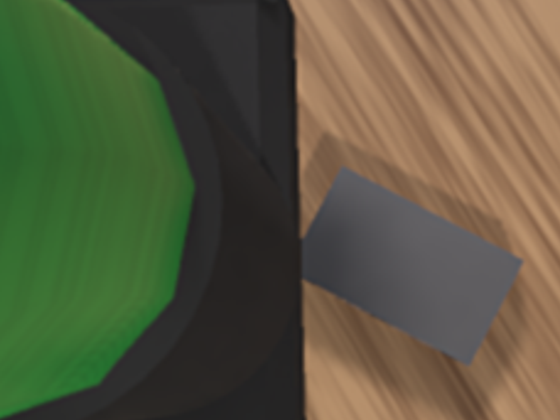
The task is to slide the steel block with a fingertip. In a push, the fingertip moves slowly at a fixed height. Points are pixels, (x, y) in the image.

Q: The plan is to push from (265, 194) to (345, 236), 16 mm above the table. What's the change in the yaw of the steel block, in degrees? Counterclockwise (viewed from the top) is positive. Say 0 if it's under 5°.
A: 0

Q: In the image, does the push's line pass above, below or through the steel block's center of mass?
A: Through it

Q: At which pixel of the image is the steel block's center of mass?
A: (406, 268)

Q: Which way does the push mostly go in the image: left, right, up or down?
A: right
